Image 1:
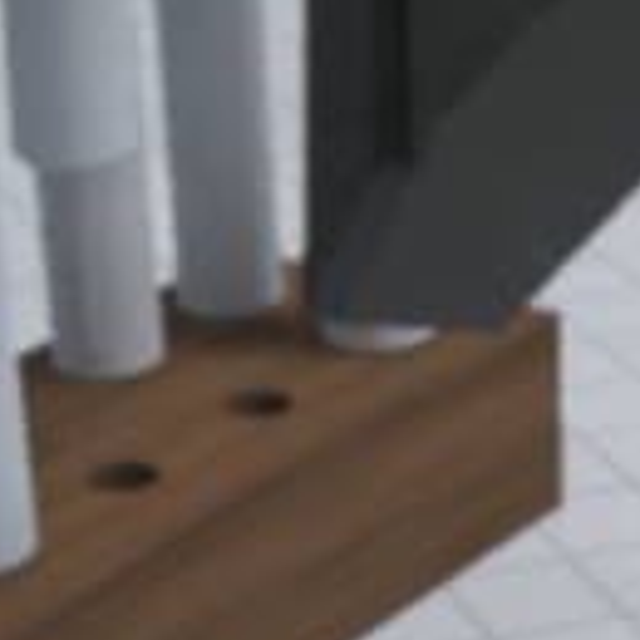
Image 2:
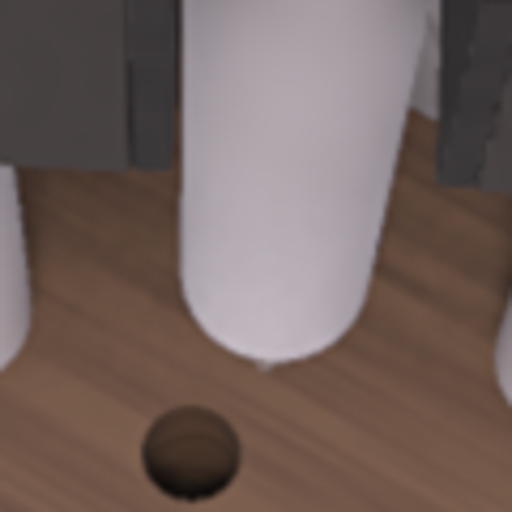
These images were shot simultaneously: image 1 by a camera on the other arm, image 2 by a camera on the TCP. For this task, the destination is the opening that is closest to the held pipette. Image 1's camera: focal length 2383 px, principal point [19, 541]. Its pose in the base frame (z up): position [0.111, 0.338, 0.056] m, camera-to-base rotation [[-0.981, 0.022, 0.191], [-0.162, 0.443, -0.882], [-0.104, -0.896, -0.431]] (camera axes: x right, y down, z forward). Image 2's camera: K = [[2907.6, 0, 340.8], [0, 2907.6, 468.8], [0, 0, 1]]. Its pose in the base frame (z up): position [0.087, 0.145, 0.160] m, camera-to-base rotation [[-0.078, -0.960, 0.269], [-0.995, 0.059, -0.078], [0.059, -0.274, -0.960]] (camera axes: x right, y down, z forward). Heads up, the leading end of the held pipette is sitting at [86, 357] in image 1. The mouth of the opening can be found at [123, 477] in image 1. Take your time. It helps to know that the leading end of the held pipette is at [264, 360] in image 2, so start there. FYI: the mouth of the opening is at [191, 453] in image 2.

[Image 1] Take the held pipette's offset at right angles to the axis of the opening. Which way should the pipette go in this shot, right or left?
It should go right.
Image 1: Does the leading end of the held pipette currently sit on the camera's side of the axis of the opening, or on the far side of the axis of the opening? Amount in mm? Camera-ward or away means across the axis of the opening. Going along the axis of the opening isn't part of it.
Far side, 6 mm
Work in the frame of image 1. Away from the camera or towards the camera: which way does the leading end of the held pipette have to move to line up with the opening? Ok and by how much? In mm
Towards, 6 mm
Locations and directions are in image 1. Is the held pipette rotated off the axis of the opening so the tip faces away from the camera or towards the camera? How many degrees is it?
Away, 1°
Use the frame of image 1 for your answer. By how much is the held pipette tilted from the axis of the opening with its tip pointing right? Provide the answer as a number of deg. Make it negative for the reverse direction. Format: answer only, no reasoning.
-2
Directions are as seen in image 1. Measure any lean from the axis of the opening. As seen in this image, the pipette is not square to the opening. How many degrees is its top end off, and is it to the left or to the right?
2 degrees, to the right
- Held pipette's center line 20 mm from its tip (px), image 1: [74, 148]
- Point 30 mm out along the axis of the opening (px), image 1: [94, 163]
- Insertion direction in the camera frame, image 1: [0.10, 0.90, 0.43]
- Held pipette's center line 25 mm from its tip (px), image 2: [278, 245]
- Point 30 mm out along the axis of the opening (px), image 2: [195, 314]
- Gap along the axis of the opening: 10 mm
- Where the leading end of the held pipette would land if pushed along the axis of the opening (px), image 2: [260, 404]
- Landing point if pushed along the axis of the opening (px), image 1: [95, 455]
